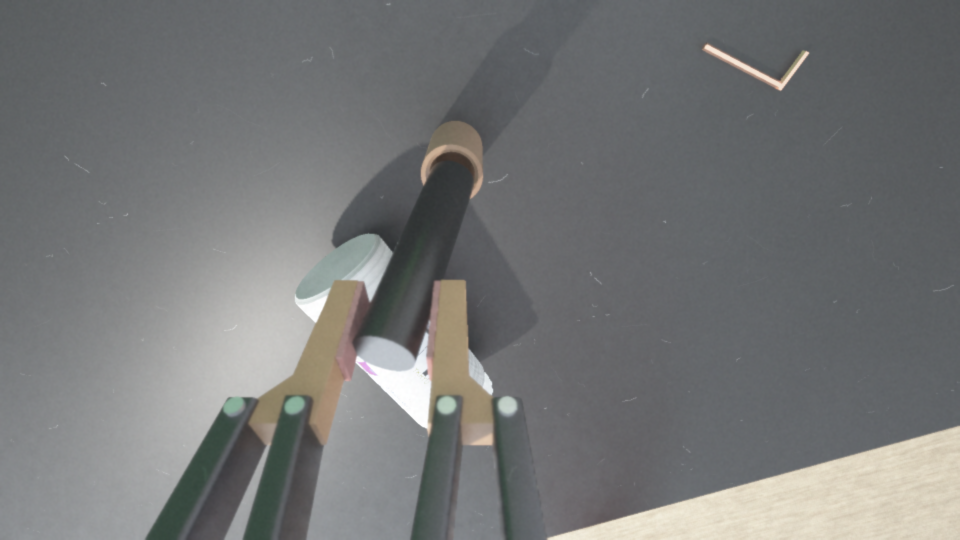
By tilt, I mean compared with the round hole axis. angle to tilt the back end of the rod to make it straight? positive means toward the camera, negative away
+17°
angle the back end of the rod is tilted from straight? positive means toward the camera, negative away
-17°
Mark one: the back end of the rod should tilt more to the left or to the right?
right
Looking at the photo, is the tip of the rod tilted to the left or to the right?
To the right.
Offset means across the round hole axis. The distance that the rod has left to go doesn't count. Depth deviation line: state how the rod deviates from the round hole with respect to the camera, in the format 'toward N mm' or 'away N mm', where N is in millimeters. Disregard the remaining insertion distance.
away 0.9 mm
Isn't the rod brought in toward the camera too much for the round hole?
No
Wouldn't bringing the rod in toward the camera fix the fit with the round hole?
Yes
